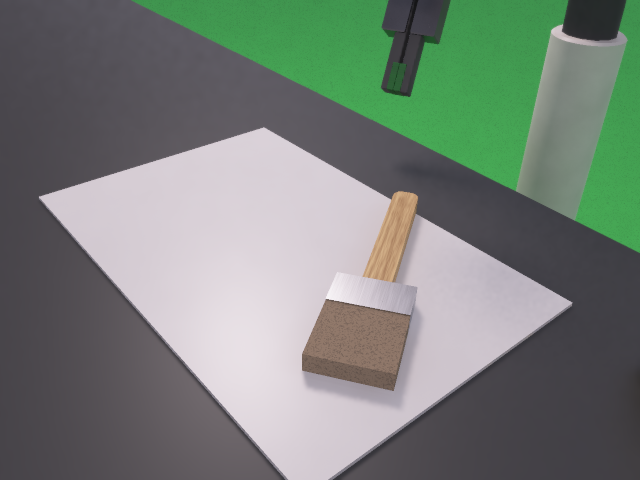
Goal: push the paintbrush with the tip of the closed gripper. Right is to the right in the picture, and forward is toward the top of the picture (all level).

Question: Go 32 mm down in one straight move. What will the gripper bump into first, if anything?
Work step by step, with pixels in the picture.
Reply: Path of the gripper's tip: (395, 92) to (392, 128)
Height above the table: 49 mm to 17 mm
Nothing is in the way.
Answer: Nothing
